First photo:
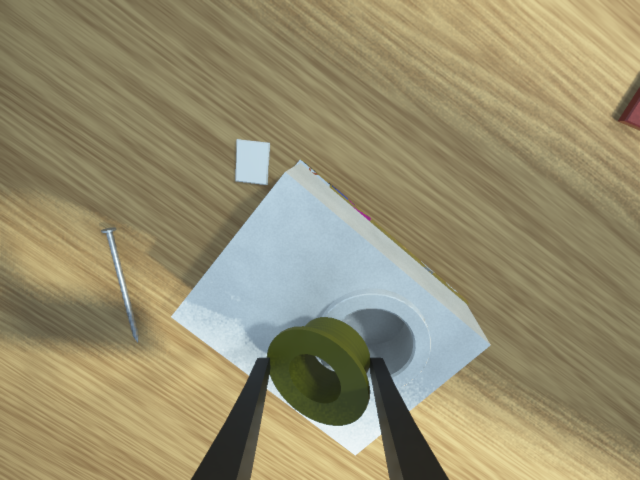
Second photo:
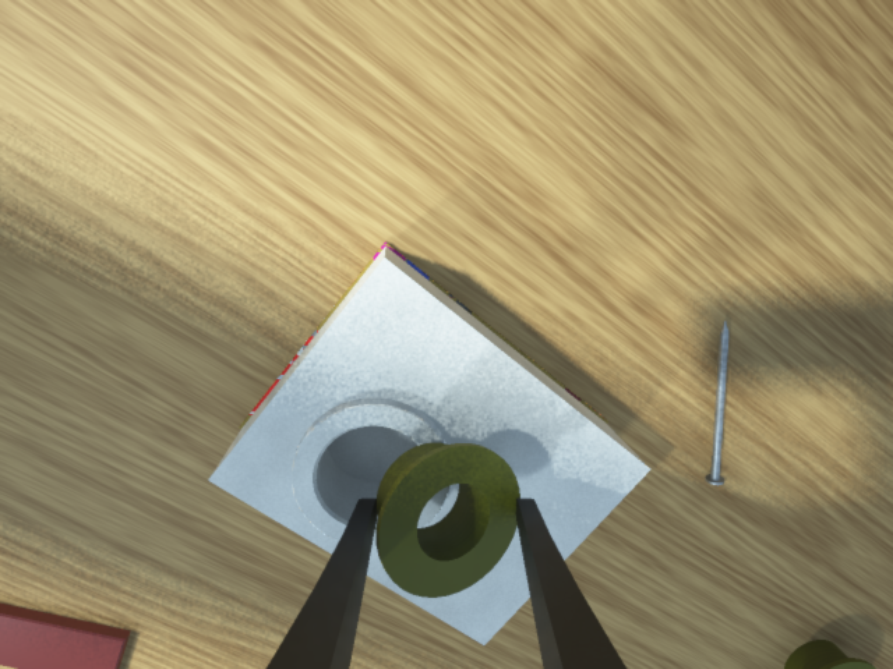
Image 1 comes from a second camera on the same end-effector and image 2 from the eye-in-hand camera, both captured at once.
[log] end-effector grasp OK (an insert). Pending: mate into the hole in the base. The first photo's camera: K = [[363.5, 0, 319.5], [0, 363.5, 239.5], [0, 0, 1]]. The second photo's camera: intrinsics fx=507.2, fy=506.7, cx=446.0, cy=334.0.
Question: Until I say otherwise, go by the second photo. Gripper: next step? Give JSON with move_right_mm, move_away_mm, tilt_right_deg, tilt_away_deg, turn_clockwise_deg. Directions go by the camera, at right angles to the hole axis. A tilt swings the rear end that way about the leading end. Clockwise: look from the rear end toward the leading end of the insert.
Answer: {"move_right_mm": -15.1, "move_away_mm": -1.5, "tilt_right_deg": -20, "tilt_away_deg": 5, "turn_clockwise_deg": 0}
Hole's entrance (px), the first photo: (372, 345)
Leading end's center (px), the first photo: (334, 350)
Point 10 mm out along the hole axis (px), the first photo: (373, 360)
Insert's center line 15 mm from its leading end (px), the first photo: (316, 375)
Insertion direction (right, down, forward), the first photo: [0.11, -0.30, 0.95]
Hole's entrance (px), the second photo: (372, 478)
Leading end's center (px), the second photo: (426, 493)
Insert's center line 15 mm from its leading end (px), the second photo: (450, 518)
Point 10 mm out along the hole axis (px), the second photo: (371, 497)
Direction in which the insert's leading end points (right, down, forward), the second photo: [-0.45, -0.15, 0.88]
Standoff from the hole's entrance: 7.0 mm
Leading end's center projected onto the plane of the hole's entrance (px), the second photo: (424, 480)
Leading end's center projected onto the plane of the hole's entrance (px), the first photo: (335, 340)
